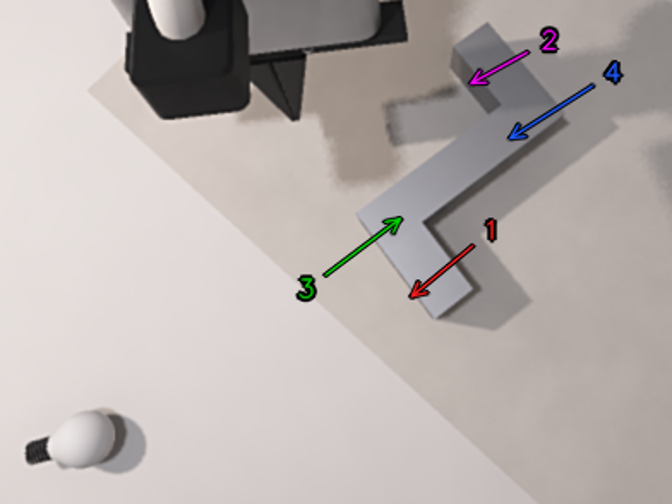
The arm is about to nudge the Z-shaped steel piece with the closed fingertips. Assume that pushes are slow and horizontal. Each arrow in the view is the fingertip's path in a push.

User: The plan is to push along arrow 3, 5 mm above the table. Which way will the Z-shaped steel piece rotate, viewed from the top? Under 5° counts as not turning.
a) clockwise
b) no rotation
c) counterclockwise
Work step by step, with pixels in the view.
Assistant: The push goes from (325, 275) to (399, 219).
In the view, it goes mostly right.
The center of mass is at (460, 168). Projected to the push's height, it's at (458, 173).
The push's line passes through the center of mass.
Pushing right, through the center of mass, slides it with almost no turn.
Answer: b
